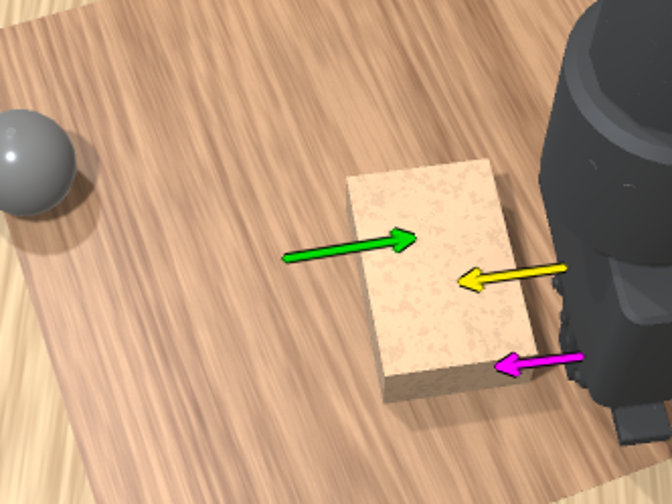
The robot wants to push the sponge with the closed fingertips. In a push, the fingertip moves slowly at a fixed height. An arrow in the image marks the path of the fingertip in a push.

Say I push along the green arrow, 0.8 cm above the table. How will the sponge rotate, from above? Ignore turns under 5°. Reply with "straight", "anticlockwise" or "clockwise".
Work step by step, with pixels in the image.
The push goes from (286, 258) to (411, 237).
In the image, it goes mostly right.
The center of mass is at (436, 278). Projected to the push's height, it's at (436, 284).
The push's line passes above the center of mass.
Pushing right, above the center of mass, turns it clockwise.
Answer: clockwise
